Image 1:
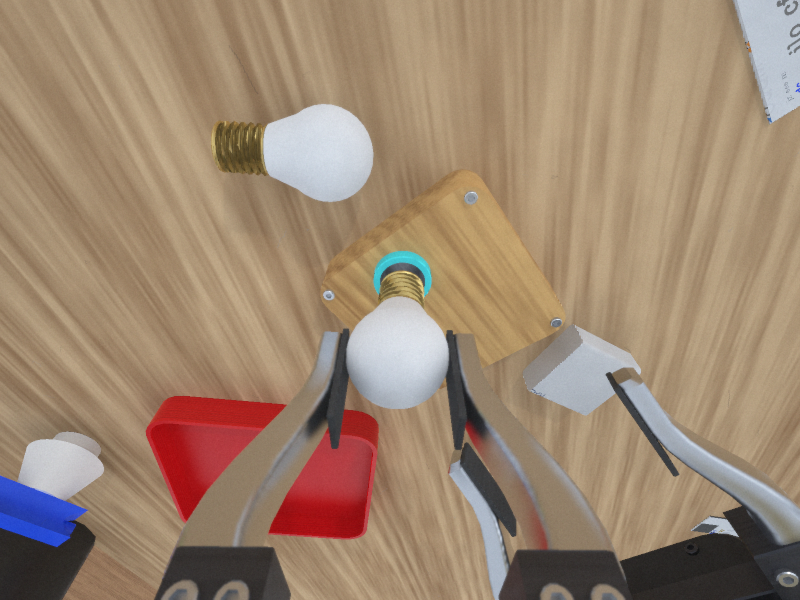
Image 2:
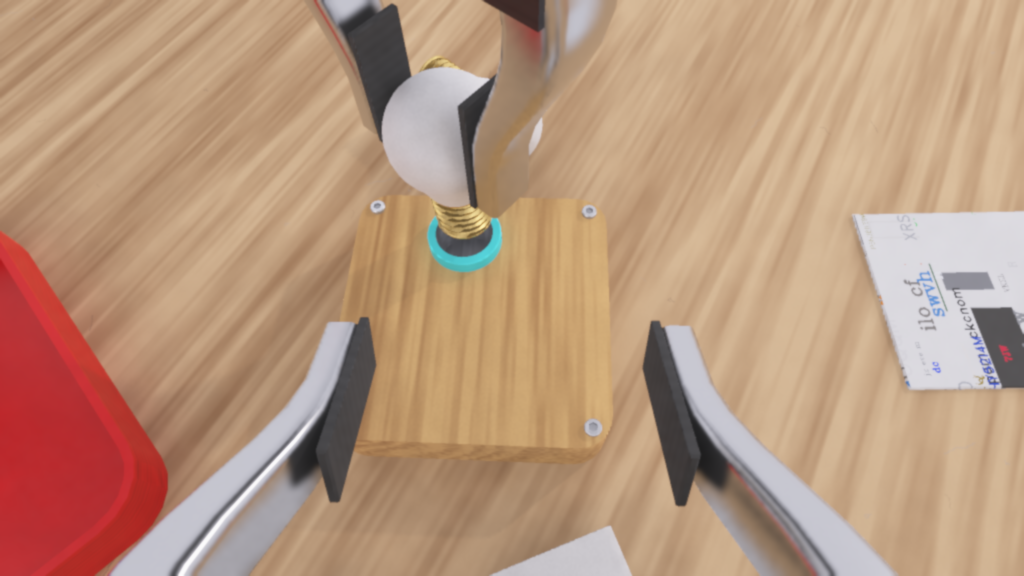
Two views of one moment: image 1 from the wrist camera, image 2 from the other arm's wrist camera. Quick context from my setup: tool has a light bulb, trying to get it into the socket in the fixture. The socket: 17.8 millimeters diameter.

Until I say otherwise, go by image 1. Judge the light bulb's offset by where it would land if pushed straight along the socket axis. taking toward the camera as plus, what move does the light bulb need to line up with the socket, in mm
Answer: -2 mm
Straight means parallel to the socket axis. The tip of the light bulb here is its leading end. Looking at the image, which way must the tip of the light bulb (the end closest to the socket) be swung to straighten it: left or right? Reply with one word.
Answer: left
